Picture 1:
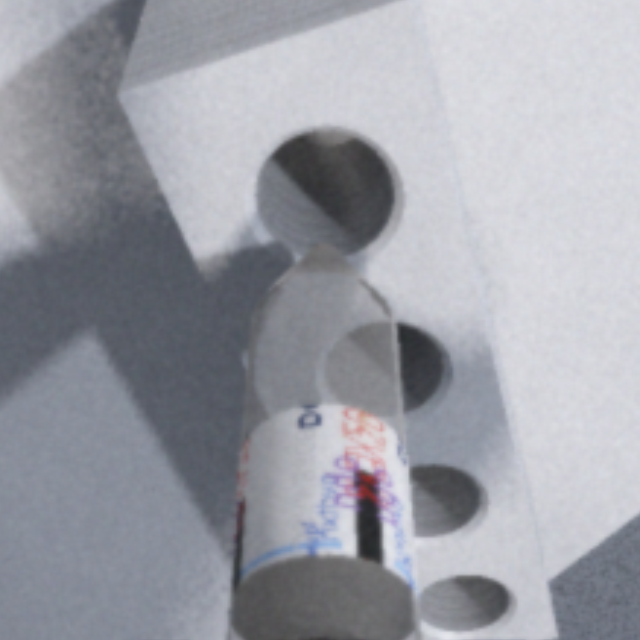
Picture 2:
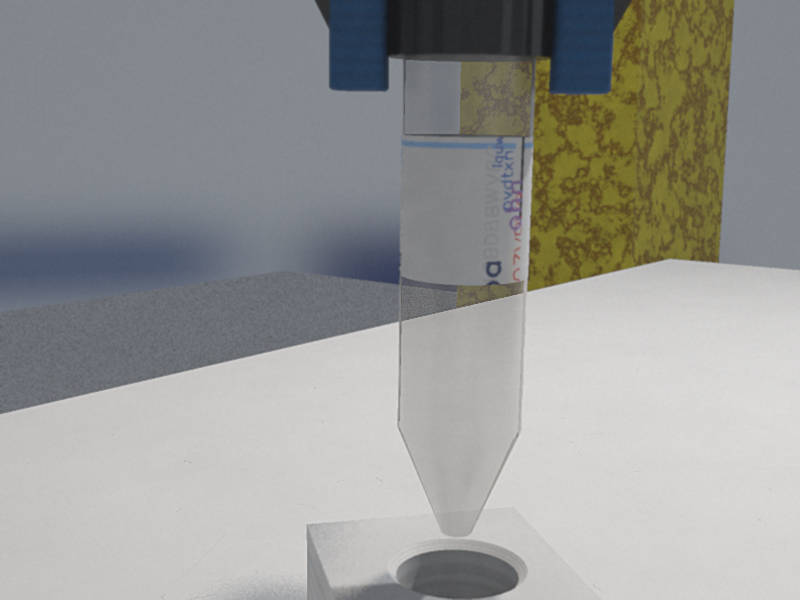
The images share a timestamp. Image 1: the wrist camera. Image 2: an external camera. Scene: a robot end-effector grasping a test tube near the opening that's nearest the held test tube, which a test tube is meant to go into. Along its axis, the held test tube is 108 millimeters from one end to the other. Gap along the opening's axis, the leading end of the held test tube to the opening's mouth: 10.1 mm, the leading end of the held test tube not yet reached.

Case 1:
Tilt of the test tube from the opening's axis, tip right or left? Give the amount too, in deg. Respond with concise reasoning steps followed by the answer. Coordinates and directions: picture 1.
Tip at (322, 257)
50 mm back along its center line: (323, 451)
If it were straight, that would be at (320, 445)
The difference has a component of 3.0 px right
At about 6.67 px/mm, that's 3.0 / 6.67 = 0.4 mm
Its rear end leans asin(0.4 / 50) = 0° that way
Answer: 0°

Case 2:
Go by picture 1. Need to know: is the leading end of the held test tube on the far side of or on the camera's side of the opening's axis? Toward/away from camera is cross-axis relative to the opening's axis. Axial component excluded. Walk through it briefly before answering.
Picture 1: tip at (322, 257), opening at (324, 203)
Picture 2: tip at (456, 531), opening at (457, 566)
Let g be the gap along the axis, d the offset away from picture 1's camera, and s the offset to the right in picture 1
s ≈ -0.3 mm
In picture 1 it looks 9.4 mm out along the axis: 0.49 g + 0.87 d = 9.4
In picture 2 it looks 7.1 mm out along the axis: 0.91 g - 0.42 d - 0.01 s = 7.1
Solving: g = 10.1 mm, d = 5.1 mm
Answer: far side

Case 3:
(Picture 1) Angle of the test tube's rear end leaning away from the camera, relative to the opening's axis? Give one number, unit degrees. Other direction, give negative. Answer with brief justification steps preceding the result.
If it were straight, the test tube would be seen about 33° from end-on
It's seen about 34° from end-on
Its rear end leans 34 - 33 = 1° away from the camera, so its tip points towards the camera
Answer: 1
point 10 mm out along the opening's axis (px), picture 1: (324, 232)
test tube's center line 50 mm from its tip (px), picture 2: (462, 291)
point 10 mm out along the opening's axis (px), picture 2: (458, 522)
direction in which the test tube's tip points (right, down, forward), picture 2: [-0.01, 0.98, 0.18]
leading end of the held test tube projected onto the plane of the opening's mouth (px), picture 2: (455, 577)
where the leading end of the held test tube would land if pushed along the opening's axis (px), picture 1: (323, 227)
